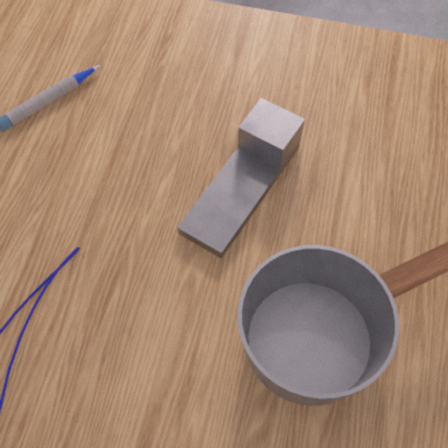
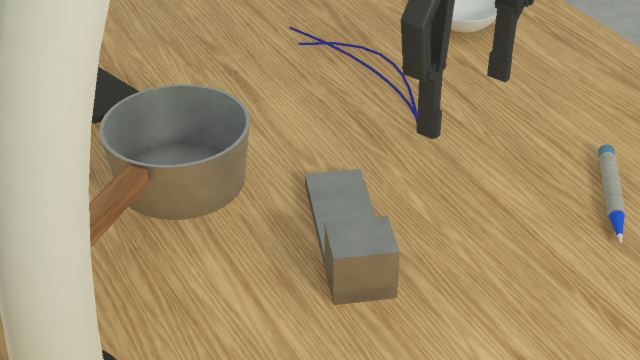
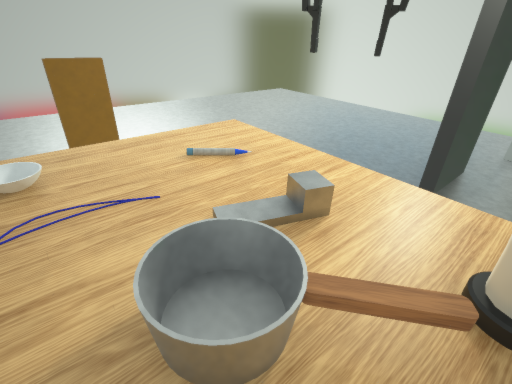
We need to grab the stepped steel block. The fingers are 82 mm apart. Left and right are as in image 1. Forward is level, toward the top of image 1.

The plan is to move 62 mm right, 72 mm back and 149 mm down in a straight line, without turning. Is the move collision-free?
Yes
